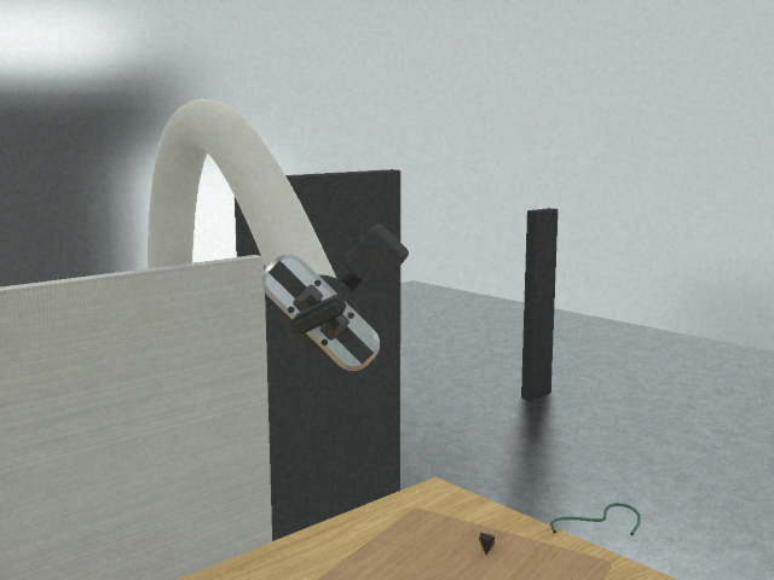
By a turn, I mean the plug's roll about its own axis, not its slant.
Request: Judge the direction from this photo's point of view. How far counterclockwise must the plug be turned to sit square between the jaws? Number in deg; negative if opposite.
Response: 18
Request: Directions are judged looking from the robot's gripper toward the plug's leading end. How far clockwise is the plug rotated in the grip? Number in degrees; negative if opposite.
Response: -18
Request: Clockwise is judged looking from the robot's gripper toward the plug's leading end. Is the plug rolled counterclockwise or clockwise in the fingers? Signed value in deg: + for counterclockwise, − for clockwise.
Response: 18
